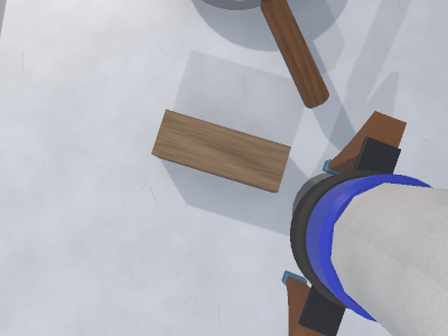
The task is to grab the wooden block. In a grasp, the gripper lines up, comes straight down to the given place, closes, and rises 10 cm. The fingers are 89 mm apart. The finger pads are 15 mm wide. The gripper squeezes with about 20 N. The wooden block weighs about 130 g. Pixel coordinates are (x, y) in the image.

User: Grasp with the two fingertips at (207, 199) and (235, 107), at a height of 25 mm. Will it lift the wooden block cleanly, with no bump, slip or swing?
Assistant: Yes.
